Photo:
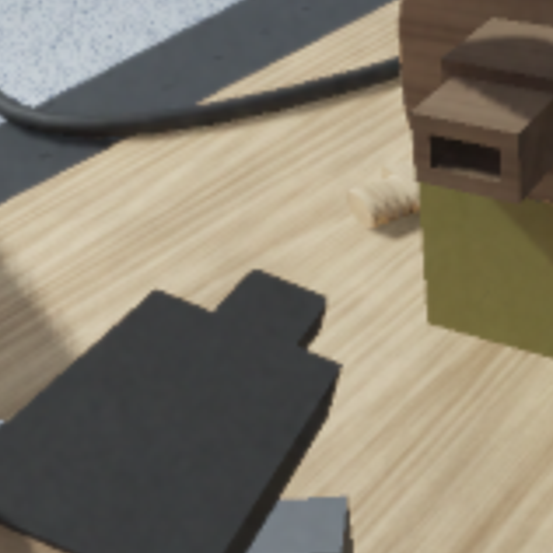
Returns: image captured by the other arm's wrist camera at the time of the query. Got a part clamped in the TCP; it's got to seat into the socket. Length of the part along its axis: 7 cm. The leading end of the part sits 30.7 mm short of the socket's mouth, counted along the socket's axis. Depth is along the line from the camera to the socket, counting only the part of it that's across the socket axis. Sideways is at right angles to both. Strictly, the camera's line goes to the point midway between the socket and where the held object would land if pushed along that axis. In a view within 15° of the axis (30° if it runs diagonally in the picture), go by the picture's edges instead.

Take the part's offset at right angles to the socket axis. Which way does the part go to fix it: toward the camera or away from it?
Toward the camera, 4.4 mm.

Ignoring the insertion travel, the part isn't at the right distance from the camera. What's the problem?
It's too far from the camera.

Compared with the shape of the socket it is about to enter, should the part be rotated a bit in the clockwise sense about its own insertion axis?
No

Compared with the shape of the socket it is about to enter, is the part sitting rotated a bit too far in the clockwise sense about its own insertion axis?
Yes

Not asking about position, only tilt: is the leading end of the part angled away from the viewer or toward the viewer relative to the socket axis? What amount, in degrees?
11° away

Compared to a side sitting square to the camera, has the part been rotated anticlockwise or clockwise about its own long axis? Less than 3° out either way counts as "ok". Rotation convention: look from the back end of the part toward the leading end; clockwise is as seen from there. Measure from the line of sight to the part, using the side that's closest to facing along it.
anticlockwise
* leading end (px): (290, 295)
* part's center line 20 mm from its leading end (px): (194, 411)
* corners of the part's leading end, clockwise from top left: (259, 269), (326, 296), (320, 321), (253, 294)
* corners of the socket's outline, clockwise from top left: (429, 134), (499, 148), (500, 182), (431, 167)
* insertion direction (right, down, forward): [0.42, -0.44, 0.79]
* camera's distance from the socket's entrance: 13.7 cm
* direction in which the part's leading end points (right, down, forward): [0.24, -0.40, 0.88]
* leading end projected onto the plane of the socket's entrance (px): (431, 162)
